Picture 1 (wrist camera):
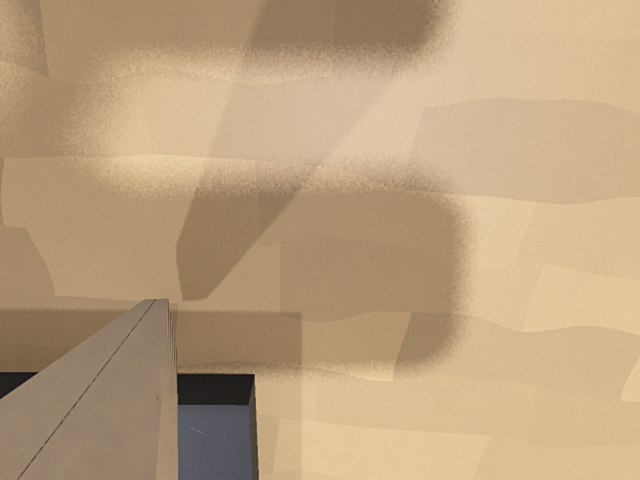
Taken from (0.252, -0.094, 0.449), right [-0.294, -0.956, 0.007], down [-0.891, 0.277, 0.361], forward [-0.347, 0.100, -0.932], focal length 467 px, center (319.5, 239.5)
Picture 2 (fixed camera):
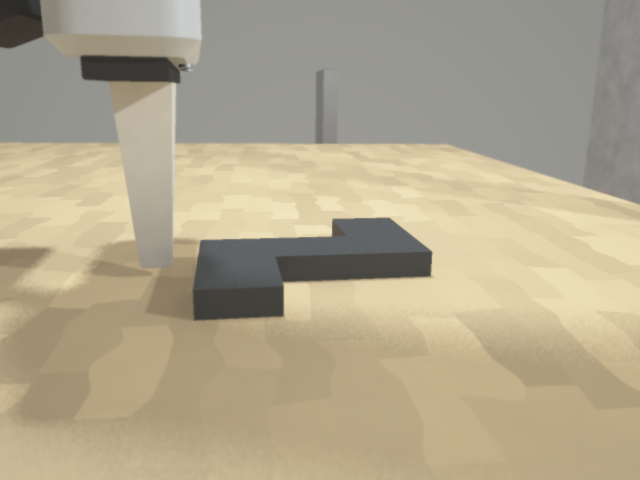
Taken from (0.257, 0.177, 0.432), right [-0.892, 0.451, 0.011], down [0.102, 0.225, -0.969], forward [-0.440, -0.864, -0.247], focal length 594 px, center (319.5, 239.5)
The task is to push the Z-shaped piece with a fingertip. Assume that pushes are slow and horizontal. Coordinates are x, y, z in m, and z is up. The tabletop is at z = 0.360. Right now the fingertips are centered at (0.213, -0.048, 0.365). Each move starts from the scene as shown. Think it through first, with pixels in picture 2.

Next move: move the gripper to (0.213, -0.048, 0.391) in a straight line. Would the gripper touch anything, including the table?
Path of the gripper's tip: (156, 266) to (152, 200)
Height above the table: 0.005 m to 0.031 m
Nothing is in the way.
Answer: No

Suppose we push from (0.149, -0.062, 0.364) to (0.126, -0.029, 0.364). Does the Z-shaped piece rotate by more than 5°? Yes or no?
Center of mass: (313, 257)
Path: (290, 242) to (373, 255)
Looking along the push, its line passes 0.020 m left of the center of mass.
Pushing on the left turns it clockwise.
Answer: Yes

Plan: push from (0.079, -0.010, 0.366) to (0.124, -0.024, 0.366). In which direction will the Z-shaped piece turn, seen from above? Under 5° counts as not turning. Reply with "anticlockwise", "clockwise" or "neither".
Center of mass: (313, 257)
Path: (489, 249) to (383, 253)
The line of the push goes through the center of mass.
That leaves almost no lever to turn it.
Answer: neither

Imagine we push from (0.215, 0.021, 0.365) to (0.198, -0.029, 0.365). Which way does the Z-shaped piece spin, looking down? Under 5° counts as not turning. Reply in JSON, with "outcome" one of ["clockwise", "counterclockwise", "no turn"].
Center of mass: (313, 257)
Path: (201, 330) to (206, 274)
Looking along the push, its line passes 0.042 m left of the center of mass.
Pushing on the left turns it clockwise.
Answer: {"outcome": "clockwise"}

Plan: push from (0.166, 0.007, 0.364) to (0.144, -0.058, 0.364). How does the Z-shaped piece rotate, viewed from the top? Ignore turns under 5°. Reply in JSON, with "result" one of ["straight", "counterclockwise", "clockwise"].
Center of mass: (313, 257)
Path: (330, 294) to (304, 243)
The line of the push goes through the center of mass.
That leaves almost no lever to turn it.
Answer: {"result": "straight"}
